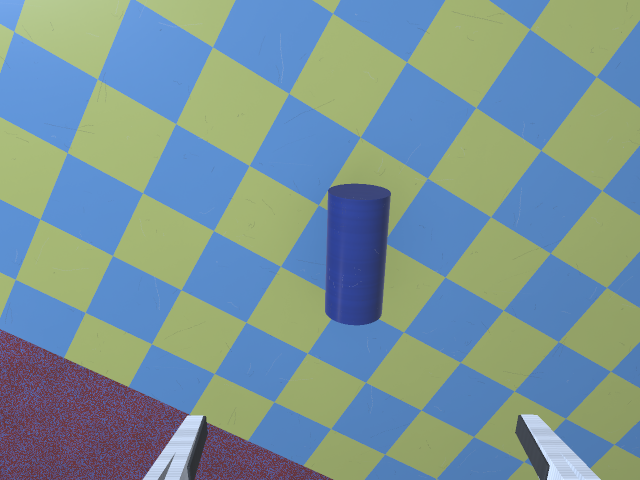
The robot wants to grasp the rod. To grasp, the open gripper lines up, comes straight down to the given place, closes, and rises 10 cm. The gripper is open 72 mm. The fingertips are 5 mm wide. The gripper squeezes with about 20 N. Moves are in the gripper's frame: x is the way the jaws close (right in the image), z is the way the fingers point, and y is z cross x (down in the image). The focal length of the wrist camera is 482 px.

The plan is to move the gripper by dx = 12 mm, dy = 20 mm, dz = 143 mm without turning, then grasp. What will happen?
It slips out of the fingers as they lift.

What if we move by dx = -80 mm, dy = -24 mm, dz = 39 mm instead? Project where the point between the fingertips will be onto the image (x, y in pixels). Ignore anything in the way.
(77, 262)

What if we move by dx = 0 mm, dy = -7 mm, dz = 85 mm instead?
(344, 254)

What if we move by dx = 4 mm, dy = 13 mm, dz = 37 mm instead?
(363, 374)
